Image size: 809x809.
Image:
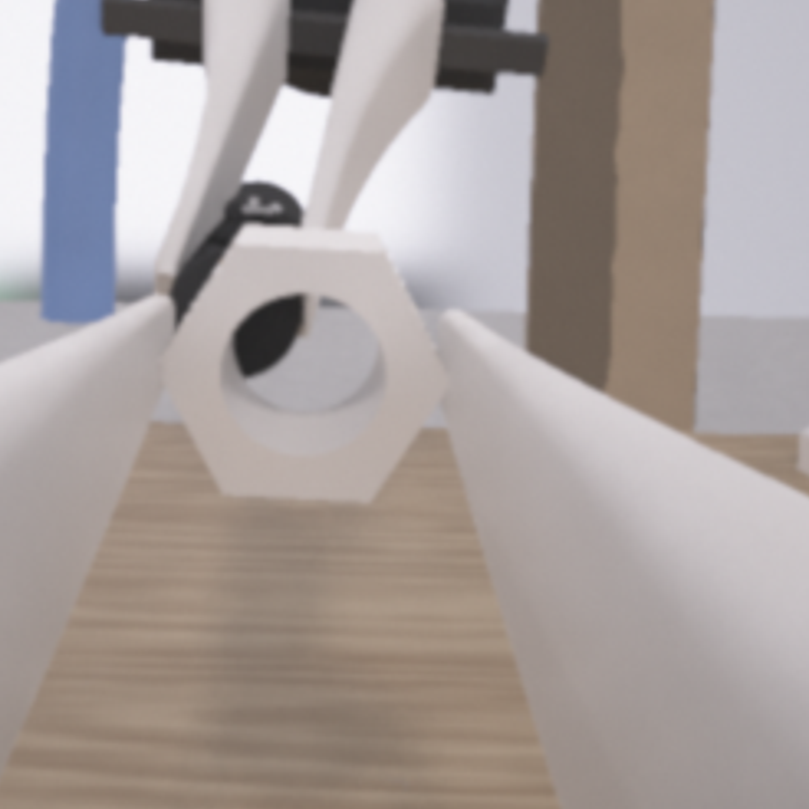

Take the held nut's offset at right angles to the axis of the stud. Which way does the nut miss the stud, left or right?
right

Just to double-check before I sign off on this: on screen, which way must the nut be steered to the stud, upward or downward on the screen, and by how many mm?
Upward, 4 mm

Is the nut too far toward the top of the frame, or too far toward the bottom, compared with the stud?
Too far toward the bottom

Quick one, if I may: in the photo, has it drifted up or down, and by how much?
Down, 4 mm
